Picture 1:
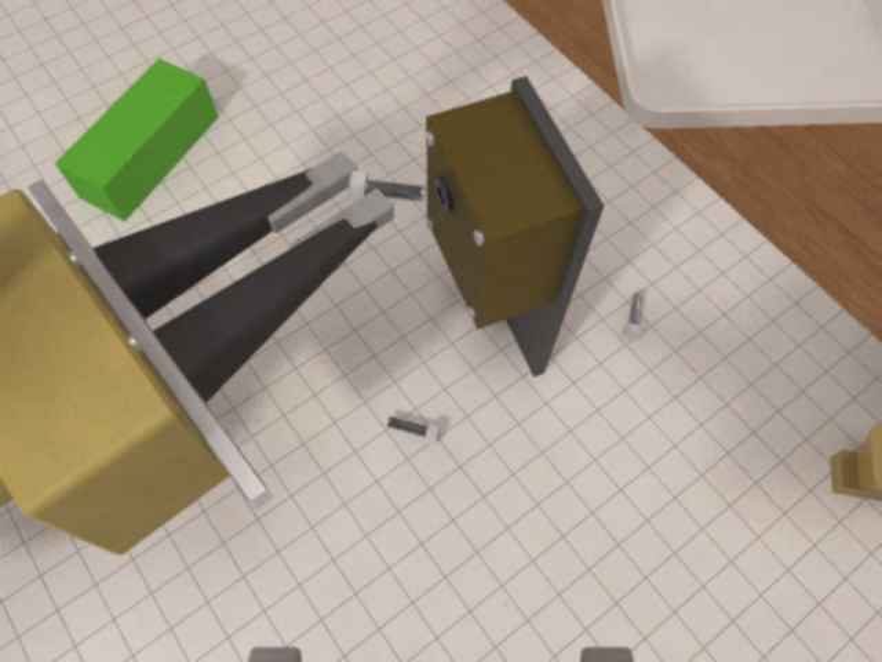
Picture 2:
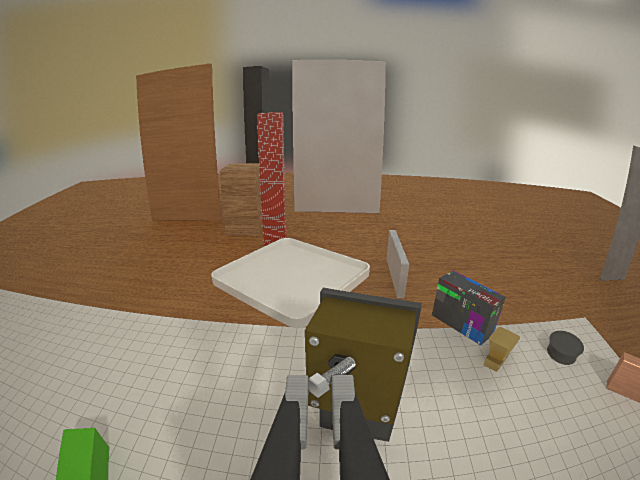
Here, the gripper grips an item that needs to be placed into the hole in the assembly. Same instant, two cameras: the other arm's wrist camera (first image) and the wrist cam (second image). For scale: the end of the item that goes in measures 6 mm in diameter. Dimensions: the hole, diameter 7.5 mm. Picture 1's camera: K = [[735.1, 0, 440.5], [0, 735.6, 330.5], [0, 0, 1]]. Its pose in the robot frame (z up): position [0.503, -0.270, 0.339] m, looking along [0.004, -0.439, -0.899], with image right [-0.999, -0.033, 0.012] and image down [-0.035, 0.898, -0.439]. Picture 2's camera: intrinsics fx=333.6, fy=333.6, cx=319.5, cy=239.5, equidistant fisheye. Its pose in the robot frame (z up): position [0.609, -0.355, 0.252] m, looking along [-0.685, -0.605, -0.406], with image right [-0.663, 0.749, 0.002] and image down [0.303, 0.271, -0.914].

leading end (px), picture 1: (423, 193)
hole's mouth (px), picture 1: (440, 195)
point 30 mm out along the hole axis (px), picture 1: (362, 220)
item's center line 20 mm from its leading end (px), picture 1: (365, 187)
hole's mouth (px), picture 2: (340, 366)
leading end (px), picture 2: (351, 361)
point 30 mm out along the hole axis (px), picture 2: (323, 408)
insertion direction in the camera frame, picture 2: [0.31, -0.39, 0.87]
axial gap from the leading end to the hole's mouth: 9 mm
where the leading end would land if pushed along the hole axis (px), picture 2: (355, 349)
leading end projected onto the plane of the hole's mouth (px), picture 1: (448, 185)
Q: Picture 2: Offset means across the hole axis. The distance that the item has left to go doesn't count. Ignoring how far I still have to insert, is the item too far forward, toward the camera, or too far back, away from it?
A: It's too far forward.
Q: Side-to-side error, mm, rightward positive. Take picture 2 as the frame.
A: 4 mm
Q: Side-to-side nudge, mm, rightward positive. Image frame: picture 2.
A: -4 mm
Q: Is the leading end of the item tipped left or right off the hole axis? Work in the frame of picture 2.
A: right
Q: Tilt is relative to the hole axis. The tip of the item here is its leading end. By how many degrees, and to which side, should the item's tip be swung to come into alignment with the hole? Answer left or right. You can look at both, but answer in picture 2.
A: 28 degrees, left
